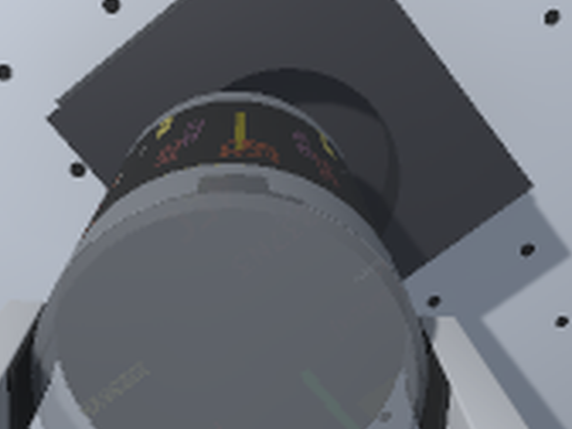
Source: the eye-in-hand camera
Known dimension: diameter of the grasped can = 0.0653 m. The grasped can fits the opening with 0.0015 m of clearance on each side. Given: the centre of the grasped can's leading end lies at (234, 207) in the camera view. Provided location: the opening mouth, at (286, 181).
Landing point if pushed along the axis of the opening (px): (235, 185)
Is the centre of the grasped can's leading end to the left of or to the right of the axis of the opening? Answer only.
Left
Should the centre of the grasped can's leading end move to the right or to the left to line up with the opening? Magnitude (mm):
Right, 15.3 mm
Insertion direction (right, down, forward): [0.01, -0.27, 0.96]
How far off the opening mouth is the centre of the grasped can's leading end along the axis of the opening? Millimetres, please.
Unclear at this size: roughly 0 to 27 mm. A closer look would help.
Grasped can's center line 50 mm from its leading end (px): (232, 273)
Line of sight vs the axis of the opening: 15.3°
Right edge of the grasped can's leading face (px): (345, 200)
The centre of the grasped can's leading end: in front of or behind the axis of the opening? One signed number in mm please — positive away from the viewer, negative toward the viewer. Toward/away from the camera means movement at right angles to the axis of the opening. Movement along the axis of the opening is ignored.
0.2
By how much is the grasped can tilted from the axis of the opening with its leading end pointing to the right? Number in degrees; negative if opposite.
-0.1
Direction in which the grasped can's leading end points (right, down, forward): [0.01, -0.27, 0.96]
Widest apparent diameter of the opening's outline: 226 px
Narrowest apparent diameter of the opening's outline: 217 px
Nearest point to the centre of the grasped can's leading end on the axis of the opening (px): (290, 203)
